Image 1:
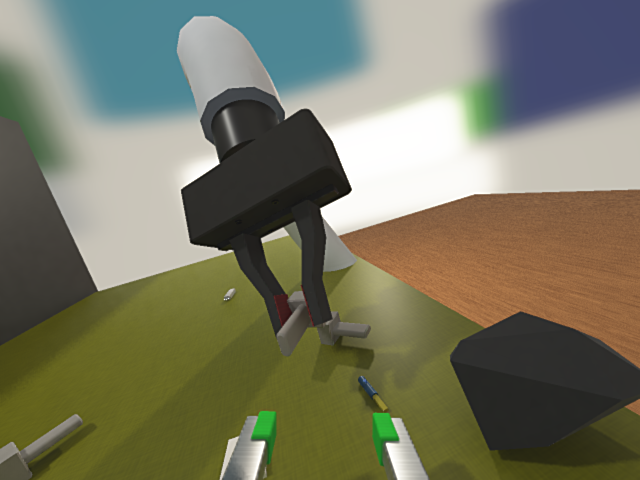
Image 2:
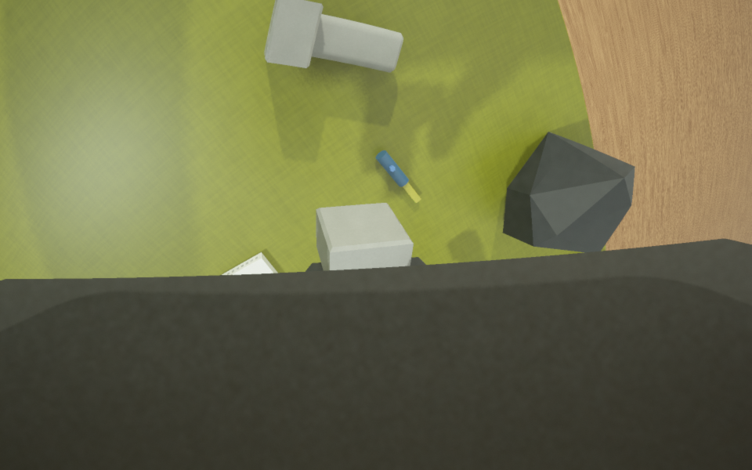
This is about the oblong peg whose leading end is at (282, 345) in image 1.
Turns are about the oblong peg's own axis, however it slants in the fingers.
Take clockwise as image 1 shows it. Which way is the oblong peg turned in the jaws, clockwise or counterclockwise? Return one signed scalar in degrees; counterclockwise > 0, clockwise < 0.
-13.0
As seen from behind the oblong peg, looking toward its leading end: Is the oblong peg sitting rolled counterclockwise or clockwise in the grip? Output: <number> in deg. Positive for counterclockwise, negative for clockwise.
13.0
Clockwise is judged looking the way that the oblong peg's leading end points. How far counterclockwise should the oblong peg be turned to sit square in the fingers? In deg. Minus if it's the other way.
-13.0
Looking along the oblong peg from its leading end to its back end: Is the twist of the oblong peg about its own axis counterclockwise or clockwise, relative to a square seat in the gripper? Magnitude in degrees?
13.0° clockwise
